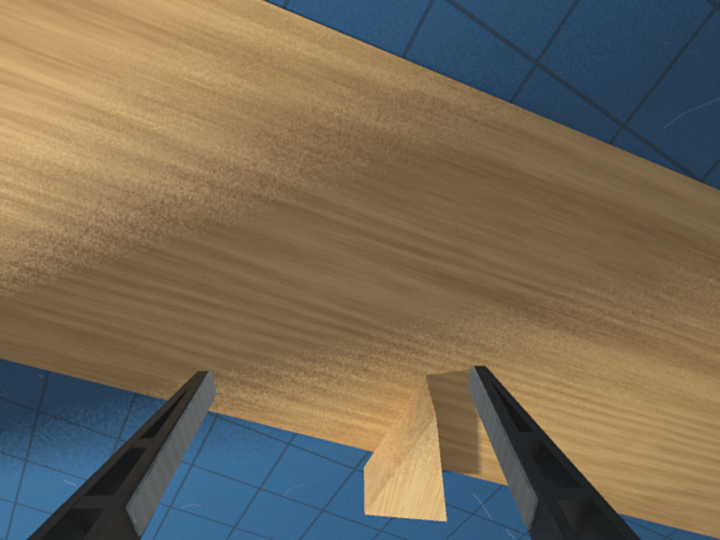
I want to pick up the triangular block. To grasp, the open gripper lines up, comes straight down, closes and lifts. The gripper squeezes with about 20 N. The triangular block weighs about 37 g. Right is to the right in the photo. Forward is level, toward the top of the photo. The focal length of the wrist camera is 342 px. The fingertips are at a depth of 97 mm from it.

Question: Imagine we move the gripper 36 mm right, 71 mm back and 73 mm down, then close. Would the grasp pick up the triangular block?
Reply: Yes

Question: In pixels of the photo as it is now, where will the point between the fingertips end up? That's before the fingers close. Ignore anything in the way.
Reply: (414, 392)

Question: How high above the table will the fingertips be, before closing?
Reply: 11 mm

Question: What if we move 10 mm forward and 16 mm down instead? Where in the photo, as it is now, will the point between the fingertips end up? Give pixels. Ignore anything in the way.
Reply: (343, 320)

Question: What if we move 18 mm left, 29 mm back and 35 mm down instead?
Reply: (303, 378)

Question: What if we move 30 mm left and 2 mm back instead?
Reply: (238, 385)

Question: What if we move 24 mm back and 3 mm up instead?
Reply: (342, 450)

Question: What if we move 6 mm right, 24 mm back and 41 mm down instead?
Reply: (362, 359)

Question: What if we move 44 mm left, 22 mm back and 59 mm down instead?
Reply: (254, 330)

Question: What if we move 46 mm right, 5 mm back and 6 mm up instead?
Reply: (508, 409)

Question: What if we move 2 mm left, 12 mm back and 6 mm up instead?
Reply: (332, 428)
